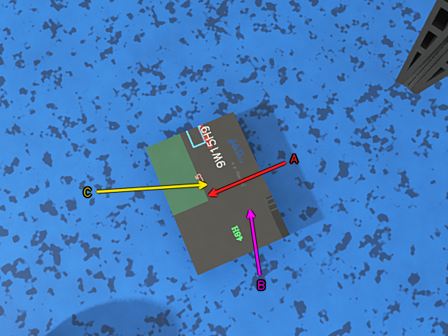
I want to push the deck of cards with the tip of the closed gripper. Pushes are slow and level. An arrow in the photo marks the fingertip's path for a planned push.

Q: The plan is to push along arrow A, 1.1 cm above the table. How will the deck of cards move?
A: It slides along with almost no turn.
